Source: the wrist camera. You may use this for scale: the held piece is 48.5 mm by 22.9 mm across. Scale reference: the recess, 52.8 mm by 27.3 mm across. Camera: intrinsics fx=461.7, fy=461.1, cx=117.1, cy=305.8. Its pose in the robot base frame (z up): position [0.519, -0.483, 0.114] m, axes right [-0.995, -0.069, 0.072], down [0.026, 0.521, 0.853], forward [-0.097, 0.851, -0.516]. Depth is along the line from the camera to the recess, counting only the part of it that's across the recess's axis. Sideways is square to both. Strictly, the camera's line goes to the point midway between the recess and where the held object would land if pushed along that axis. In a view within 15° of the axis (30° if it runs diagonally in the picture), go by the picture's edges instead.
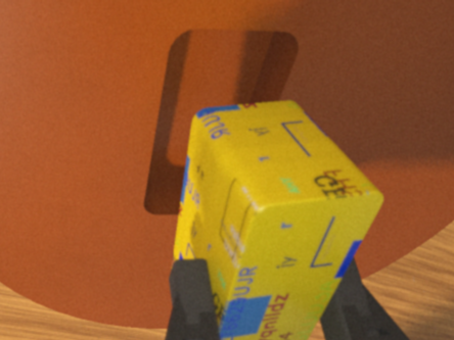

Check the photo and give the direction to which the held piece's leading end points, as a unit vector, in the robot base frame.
[0.11, 0.17, -0.98]
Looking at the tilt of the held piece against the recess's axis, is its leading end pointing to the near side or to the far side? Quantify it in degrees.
6° to the far side
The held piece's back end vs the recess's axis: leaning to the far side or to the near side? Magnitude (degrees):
6° to the near side
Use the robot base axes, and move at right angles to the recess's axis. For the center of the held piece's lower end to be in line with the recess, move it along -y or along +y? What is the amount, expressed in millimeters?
6 mm -y
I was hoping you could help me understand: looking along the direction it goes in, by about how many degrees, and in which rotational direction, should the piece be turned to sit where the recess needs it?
2° clockwise
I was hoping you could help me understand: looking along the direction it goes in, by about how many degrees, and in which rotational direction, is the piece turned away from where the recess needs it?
2° counterclockwise
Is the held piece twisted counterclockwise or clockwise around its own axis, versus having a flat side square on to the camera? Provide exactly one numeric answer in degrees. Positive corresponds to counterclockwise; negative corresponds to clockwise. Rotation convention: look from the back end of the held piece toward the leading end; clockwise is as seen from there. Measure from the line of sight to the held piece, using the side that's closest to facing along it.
-33
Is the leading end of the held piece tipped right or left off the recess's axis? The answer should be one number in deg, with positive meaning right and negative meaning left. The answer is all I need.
-10
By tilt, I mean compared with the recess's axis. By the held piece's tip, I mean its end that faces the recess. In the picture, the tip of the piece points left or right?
left
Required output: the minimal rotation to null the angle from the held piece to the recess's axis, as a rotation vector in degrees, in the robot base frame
[-10, 6, 0]
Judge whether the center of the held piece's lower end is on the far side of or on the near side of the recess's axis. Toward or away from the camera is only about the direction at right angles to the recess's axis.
far side
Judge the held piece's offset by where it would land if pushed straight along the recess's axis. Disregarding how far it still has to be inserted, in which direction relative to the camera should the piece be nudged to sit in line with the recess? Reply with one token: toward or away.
toward
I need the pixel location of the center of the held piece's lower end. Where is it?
(225, 202)
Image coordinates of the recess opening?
(208, 140)
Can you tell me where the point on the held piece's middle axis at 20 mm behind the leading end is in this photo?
(257, 259)
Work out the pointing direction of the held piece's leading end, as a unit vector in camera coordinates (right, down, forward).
[-0.19, -0.75, 0.64]
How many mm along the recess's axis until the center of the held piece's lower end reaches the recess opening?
15 mm
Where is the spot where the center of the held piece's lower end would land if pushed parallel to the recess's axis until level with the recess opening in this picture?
(213, 158)
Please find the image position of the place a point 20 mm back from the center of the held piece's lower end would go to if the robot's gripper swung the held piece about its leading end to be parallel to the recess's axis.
(243, 270)
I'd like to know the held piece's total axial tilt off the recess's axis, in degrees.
12
